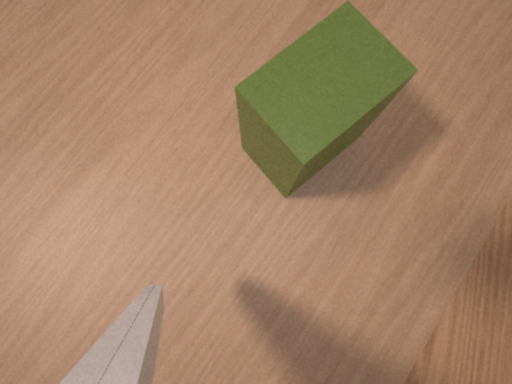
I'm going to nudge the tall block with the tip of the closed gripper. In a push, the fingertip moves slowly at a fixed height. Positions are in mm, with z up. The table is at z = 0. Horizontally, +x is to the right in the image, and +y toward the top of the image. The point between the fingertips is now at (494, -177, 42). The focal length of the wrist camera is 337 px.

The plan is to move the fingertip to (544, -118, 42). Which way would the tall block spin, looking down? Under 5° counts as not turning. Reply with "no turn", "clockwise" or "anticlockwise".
no turn
